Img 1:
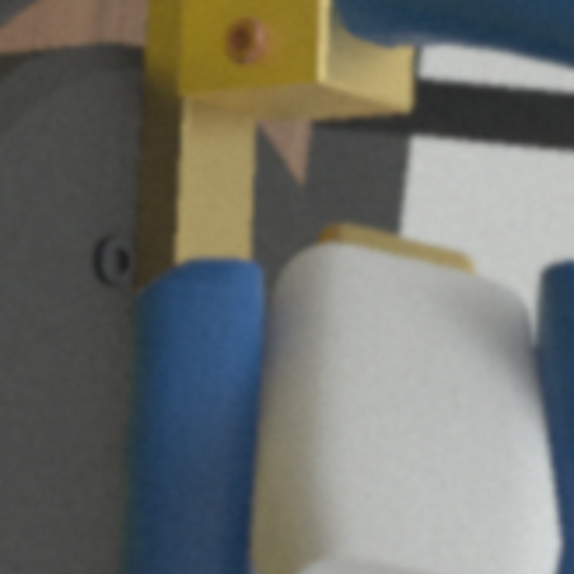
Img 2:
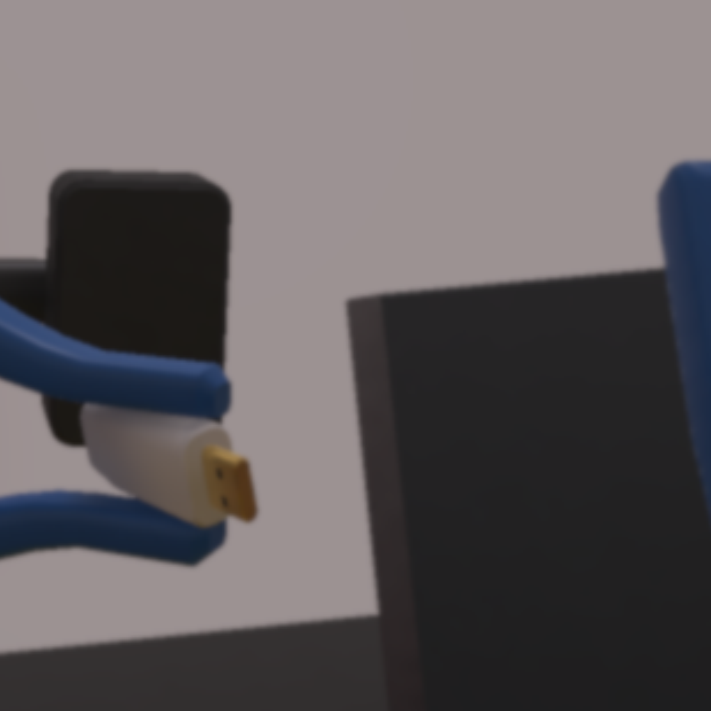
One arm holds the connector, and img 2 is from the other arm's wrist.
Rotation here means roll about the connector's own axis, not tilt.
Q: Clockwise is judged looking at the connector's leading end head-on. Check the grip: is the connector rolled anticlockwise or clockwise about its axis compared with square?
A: anticlockwise
